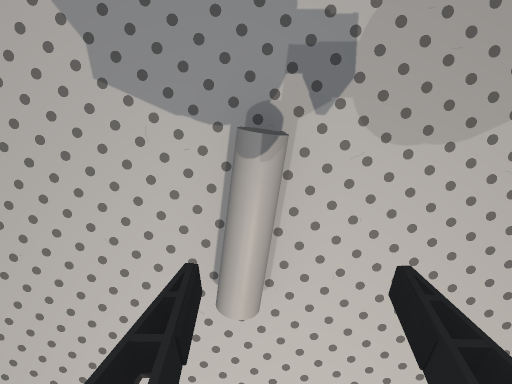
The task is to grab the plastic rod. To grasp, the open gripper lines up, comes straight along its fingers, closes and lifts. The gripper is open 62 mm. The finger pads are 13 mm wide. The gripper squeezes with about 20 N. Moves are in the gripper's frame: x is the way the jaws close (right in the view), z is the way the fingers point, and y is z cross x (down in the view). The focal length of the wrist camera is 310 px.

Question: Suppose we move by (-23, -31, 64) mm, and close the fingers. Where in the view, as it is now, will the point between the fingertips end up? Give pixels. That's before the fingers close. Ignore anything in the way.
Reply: (236, 122)

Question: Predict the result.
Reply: The fingers miss it, and close on air.
